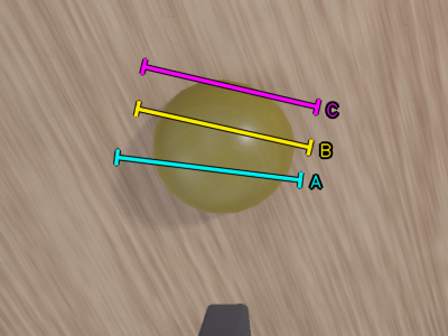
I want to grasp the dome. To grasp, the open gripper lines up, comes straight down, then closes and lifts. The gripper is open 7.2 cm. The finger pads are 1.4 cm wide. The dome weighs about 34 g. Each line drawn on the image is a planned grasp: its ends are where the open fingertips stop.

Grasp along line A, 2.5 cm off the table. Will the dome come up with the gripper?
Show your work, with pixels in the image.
Open fingertips: [117, 157] and [300, 180]
Way in: clear.
The fingers overlap it by 0.5 cm from their tips.
They meet a corner or a slope.
That's too steep for friction to hold.
Answer: No.
